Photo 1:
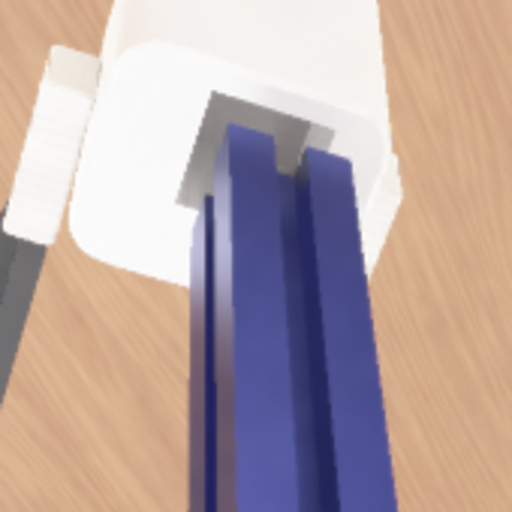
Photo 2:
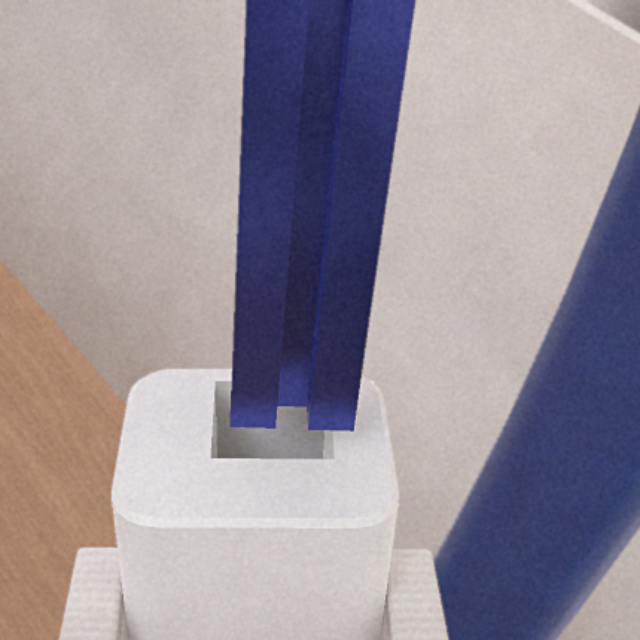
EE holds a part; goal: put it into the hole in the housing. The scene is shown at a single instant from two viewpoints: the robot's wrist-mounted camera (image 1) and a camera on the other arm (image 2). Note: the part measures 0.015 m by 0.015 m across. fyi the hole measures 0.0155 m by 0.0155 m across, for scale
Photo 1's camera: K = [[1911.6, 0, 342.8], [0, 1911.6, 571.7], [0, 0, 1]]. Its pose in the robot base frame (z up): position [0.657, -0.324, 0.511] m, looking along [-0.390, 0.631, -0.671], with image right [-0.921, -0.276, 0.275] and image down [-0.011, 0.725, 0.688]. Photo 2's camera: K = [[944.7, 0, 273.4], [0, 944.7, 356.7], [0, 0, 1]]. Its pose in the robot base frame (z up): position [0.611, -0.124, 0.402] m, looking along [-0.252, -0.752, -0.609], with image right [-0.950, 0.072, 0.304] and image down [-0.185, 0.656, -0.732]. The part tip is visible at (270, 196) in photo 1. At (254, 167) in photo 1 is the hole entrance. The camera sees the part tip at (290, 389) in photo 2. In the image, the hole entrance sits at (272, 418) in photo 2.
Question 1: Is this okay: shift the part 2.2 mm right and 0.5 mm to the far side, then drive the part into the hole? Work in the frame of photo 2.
No. That move goes the wrong way. Swing the part's tail end 2° left, pivoting on its tip. Move the part 2.2 mm left and 0.5 mm to the far side. Then push it straight in.

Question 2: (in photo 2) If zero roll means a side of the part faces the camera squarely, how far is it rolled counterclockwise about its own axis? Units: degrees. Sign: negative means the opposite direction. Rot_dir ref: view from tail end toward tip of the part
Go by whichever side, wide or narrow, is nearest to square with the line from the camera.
5
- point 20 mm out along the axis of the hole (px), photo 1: (251, 245)
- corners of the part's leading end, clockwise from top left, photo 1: (228, 122), (351, 159), (309, 267), (190, 233)
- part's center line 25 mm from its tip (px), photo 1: (276, 304)
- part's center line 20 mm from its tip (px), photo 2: (302, 254)
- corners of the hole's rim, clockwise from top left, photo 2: (215, 381), (327, 382), (334, 459), (210, 458)
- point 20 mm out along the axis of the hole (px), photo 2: (274, 289)
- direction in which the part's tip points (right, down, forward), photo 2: [-0.06, 0.79, 0.61]
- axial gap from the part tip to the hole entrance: 5.3 mm
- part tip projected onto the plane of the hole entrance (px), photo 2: (289, 421)
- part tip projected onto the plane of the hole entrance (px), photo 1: (270, 177)
